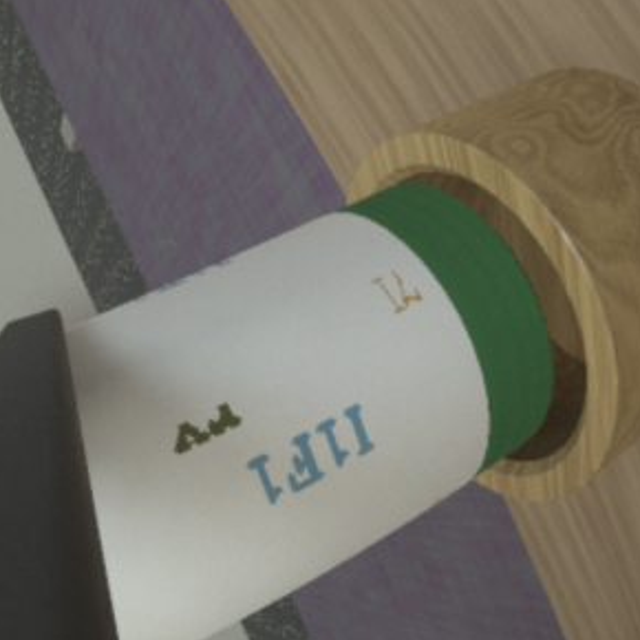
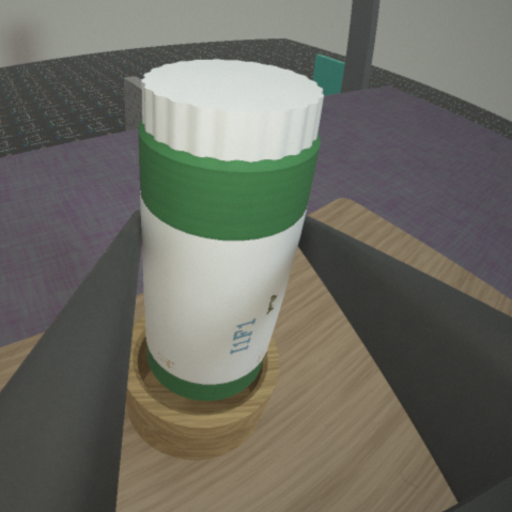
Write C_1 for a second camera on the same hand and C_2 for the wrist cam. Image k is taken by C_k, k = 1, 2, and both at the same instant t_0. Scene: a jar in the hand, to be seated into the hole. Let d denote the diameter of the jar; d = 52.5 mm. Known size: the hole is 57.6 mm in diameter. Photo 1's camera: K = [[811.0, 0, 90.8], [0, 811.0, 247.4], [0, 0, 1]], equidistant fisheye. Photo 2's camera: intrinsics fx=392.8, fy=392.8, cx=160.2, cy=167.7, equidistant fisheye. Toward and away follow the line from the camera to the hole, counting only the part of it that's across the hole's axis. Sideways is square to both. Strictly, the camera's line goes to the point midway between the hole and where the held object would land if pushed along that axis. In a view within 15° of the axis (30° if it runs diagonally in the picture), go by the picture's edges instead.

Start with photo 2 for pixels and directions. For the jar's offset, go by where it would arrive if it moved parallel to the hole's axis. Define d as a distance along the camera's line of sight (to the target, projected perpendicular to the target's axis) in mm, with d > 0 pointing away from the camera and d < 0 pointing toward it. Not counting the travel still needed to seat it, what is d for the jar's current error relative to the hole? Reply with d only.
2
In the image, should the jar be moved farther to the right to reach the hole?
No
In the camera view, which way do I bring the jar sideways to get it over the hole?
To the left
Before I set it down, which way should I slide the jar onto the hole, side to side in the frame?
Left
